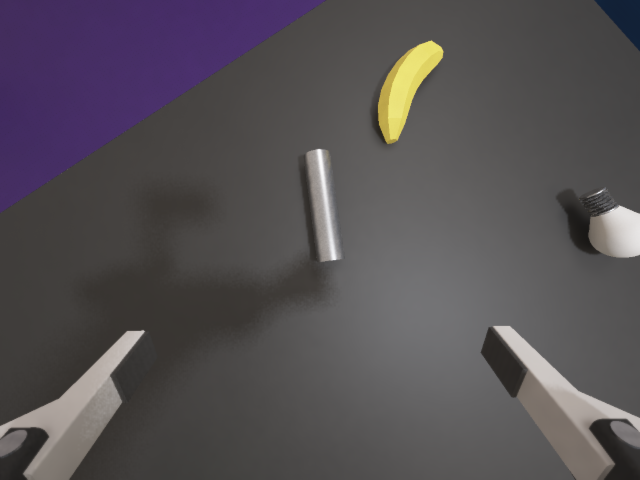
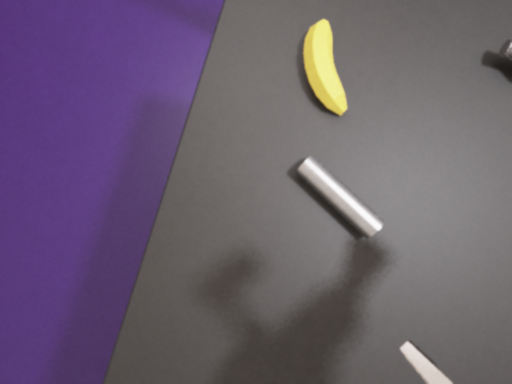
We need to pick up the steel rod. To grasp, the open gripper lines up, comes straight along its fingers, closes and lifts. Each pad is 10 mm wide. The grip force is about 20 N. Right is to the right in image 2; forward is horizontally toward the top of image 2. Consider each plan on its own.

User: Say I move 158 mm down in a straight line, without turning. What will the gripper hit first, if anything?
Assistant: The table

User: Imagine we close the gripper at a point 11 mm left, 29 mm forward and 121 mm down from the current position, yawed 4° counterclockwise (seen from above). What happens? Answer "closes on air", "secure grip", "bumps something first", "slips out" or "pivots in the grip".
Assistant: slips out

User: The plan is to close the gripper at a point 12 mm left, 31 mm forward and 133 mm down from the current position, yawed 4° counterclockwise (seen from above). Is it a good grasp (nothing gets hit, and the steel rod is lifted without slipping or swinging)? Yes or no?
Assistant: Yes

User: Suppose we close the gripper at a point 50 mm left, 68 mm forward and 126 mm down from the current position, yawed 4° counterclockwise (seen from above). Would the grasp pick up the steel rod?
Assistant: Yes.

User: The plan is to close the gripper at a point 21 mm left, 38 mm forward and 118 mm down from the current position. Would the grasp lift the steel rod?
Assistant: No.

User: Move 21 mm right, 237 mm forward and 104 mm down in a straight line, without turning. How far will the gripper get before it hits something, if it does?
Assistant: All the way

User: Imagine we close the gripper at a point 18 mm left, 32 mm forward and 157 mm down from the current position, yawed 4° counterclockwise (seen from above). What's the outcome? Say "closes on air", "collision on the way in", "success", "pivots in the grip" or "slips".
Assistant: collision on the way in

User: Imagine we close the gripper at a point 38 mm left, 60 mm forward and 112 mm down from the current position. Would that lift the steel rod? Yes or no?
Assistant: No

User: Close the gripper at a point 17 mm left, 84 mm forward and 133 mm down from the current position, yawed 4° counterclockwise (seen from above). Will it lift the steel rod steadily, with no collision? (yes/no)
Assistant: yes

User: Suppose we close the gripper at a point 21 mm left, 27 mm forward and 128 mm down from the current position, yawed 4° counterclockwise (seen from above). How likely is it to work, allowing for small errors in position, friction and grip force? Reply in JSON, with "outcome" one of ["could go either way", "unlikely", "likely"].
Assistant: {"outcome": "likely"}
